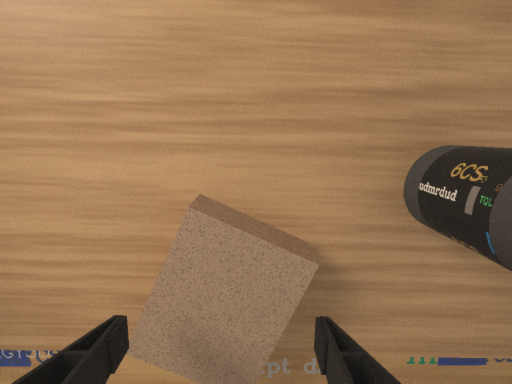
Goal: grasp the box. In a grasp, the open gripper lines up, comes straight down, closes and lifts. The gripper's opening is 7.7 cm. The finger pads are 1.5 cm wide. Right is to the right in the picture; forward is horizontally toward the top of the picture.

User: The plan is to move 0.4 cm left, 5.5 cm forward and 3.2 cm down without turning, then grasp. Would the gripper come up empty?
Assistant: Yes.

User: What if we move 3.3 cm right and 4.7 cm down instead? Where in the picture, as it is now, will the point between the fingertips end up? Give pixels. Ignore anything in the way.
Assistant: (288, 278)
